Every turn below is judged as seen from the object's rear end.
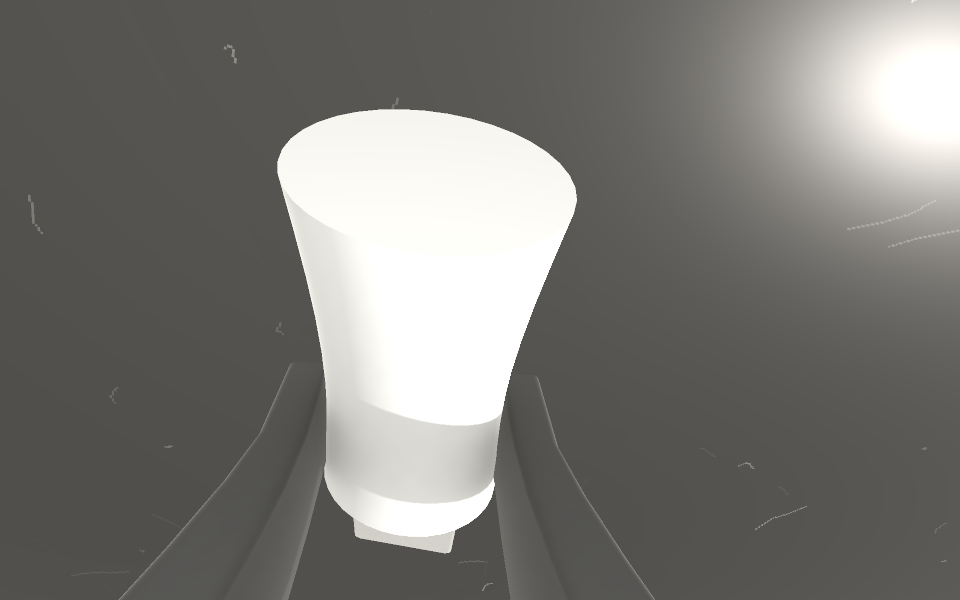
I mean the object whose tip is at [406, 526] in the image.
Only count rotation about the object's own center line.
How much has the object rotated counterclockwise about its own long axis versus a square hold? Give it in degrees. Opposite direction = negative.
-8
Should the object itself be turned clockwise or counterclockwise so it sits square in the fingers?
counterclockwise
